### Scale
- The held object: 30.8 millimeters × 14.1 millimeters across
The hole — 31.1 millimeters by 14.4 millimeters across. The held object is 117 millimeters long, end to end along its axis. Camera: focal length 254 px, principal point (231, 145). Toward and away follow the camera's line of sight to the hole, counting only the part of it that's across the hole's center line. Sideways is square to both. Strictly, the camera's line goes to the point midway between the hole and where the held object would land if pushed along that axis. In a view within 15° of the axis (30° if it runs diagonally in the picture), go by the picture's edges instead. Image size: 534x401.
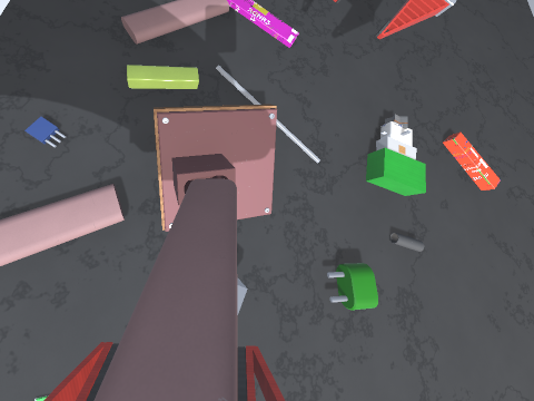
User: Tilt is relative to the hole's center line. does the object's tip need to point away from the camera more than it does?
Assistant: no

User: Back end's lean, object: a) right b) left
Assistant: b

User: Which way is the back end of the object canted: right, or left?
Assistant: It's canted left.

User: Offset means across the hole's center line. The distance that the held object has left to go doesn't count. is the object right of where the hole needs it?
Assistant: yes
